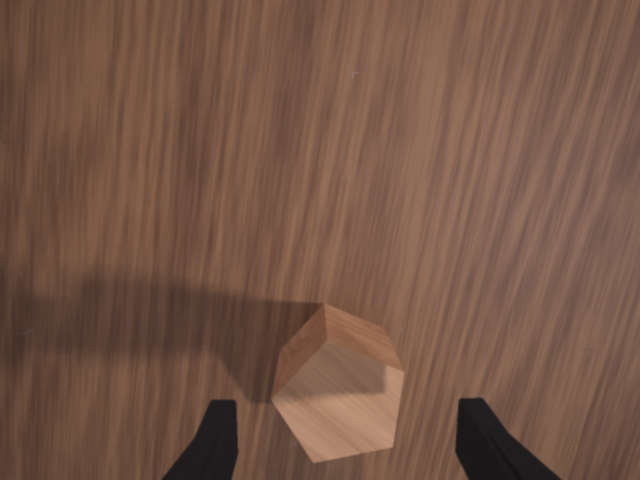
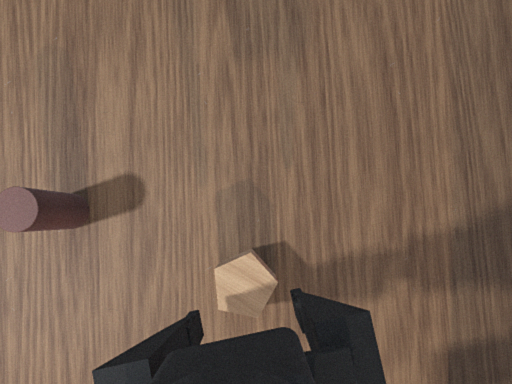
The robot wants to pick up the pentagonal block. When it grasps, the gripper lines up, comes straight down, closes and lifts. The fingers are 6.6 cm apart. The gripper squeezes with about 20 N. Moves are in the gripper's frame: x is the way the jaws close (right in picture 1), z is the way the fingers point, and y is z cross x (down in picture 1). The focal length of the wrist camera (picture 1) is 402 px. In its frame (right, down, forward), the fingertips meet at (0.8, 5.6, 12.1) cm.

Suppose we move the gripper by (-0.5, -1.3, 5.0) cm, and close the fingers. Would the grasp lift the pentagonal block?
No.

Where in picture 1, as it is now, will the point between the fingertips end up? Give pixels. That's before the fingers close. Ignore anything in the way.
(325, 322)

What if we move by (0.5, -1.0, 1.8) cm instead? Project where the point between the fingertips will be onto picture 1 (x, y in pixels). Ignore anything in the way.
(356, 365)
